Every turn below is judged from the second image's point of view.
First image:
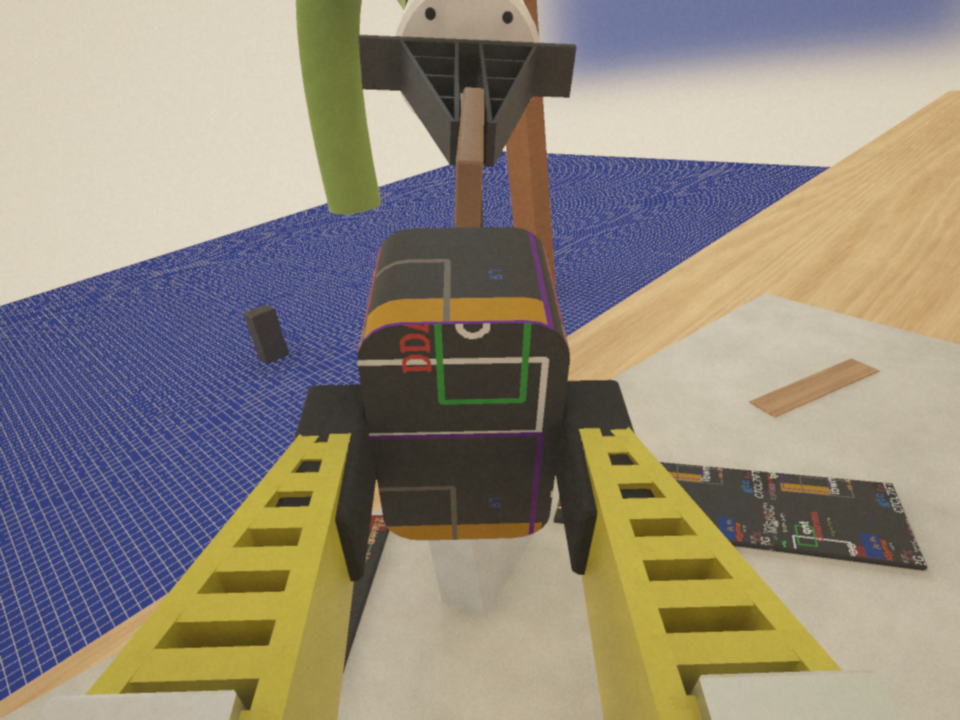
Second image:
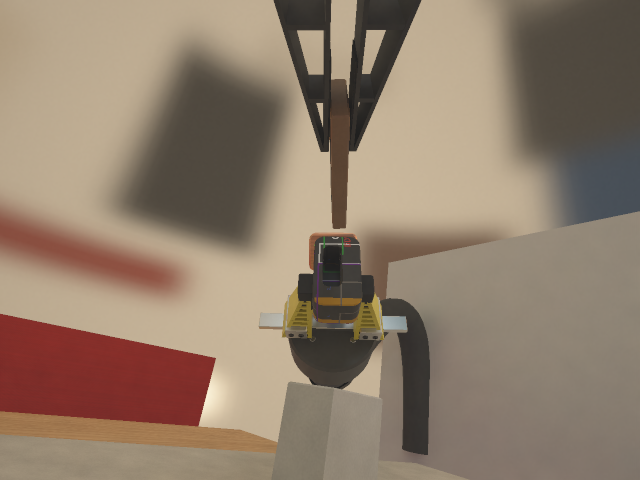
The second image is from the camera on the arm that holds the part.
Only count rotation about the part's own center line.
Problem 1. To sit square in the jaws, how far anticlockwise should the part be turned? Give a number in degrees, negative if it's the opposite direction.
0
